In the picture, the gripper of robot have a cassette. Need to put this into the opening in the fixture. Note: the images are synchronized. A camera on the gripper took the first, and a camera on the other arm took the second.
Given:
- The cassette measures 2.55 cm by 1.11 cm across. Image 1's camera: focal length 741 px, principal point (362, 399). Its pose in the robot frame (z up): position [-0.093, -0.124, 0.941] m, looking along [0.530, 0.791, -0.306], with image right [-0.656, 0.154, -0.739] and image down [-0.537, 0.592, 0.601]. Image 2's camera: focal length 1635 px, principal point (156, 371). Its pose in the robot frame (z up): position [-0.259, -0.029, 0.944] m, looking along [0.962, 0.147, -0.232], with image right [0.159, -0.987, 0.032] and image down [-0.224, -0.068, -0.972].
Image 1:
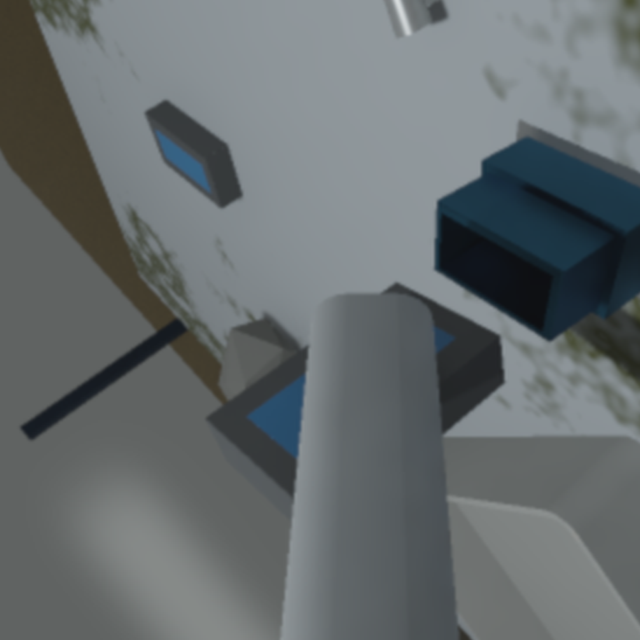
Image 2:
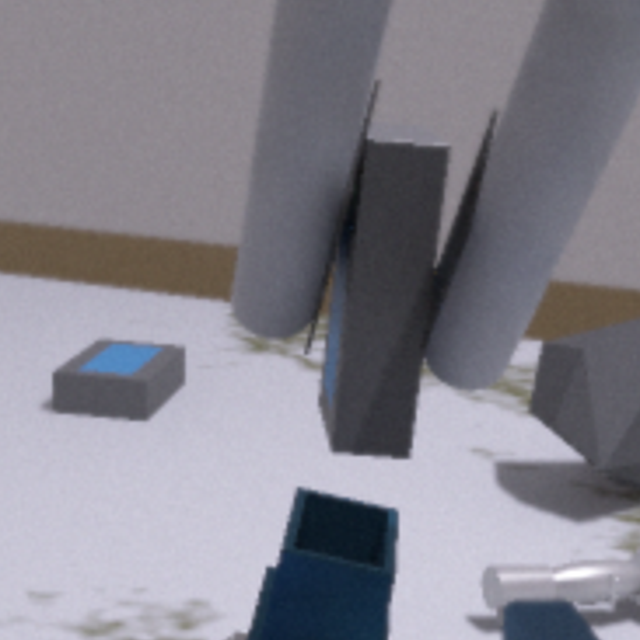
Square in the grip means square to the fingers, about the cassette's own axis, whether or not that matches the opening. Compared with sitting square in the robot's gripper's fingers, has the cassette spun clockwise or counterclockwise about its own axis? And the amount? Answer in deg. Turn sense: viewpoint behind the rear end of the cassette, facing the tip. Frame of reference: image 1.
8 degrees counterclockwise
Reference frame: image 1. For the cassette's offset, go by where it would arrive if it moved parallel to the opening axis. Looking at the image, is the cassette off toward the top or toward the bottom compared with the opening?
It's off toward the bottom of the image.
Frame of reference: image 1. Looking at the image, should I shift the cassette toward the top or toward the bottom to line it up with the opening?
Shift it toward the top of the image.
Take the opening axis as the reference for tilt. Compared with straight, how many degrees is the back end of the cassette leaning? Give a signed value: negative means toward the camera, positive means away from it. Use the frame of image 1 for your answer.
+4°
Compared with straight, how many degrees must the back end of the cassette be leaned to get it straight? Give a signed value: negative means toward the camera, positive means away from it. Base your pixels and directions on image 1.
-4°
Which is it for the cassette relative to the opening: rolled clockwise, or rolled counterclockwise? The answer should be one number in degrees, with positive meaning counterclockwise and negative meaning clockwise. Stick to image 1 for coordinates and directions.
8
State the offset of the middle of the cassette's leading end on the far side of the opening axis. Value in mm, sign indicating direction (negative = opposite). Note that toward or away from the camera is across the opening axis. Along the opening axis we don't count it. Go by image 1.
-3.0
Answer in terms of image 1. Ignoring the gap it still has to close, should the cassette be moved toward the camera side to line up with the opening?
No
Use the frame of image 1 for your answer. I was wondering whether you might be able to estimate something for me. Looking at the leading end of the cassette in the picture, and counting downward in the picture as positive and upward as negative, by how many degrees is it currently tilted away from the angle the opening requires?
-4°
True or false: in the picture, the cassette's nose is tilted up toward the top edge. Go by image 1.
True
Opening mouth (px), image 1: (491, 271)
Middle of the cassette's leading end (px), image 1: (449, 330)
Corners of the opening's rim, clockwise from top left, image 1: (441, 212), (553, 276), (542, 332), (438, 267)
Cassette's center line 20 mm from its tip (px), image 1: (367, 393)
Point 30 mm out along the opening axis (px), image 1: (375, 344)
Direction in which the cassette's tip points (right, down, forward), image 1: [0.74, -0.57, 0.35]
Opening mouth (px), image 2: (343, 527)
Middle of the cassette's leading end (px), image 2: (361, 431)
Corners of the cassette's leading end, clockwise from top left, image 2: (318, 404), (389, 411), (410, 460), (330, 453)
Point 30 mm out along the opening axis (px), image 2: (386, 340)
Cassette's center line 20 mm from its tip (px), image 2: (377, 298)
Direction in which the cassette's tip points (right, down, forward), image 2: [-0.08, 0.97, 0.25]
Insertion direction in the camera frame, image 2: [-0.18, 0.95, 0.25]
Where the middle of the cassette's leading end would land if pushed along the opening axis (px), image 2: (336, 539)
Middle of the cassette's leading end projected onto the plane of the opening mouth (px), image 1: (513, 288)
